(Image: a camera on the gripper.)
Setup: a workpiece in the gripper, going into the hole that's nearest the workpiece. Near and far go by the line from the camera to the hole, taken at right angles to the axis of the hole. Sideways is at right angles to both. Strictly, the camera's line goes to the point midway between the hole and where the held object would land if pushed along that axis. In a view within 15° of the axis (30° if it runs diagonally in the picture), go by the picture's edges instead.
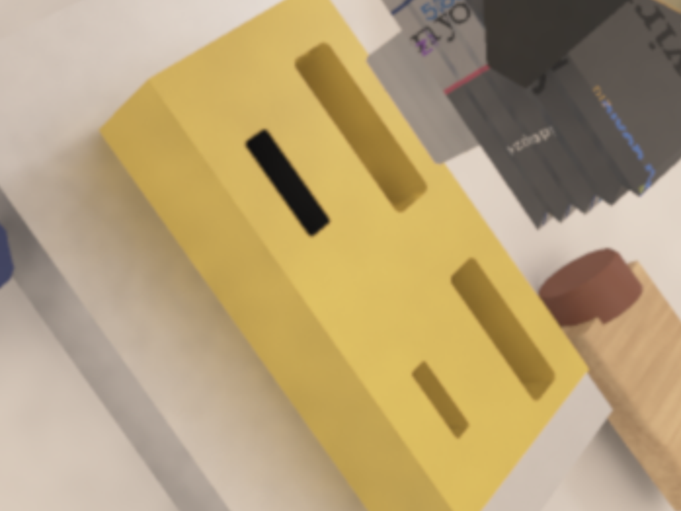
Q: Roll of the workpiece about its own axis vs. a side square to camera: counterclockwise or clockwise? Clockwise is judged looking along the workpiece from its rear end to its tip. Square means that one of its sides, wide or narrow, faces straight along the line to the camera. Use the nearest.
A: counterclockwise

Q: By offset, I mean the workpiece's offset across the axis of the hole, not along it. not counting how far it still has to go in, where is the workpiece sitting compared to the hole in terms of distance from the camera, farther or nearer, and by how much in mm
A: nearer, 2.1 mm

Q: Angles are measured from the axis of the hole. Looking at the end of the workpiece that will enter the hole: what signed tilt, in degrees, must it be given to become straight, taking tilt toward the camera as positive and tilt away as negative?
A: 8°

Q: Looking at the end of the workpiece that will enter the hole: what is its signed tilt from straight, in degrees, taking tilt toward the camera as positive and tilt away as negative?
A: -8°
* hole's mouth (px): (287, 182)
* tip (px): (409, 105)
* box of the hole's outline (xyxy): [242, 126, 332, 239]
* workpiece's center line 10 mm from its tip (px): (443, 85)
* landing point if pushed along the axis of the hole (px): (281, 185)
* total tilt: 8°
